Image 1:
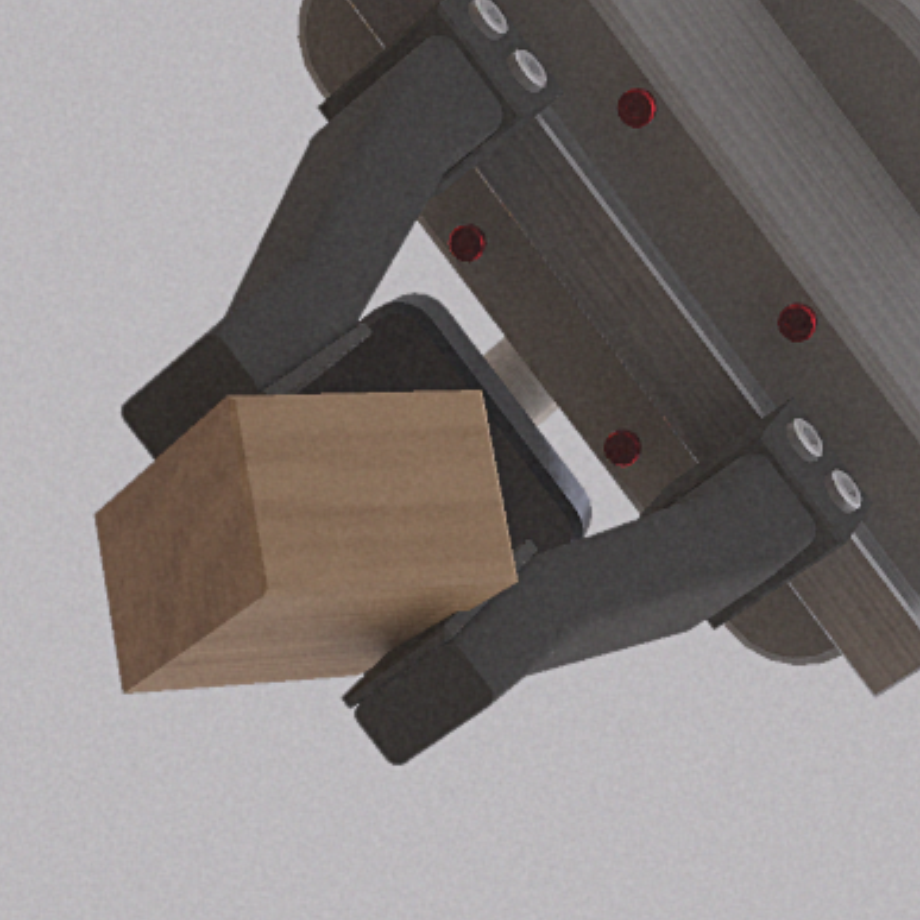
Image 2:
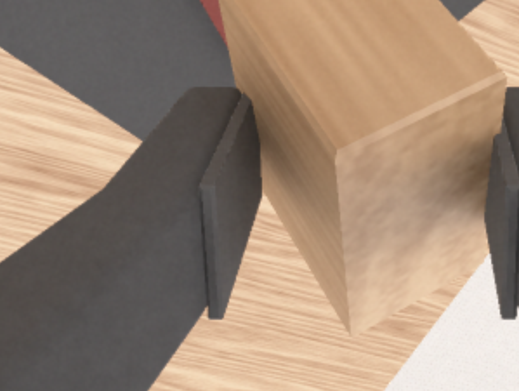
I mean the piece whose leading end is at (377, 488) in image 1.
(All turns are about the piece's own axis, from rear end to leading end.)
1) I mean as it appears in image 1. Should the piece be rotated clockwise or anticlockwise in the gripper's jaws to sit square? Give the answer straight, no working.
Anticlockwise
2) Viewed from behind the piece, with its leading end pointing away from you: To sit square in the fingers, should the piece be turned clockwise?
Yes
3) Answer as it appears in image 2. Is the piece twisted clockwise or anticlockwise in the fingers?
Anticlockwise
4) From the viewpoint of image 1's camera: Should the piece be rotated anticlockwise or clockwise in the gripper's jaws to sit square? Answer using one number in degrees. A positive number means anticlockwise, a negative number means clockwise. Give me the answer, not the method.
31
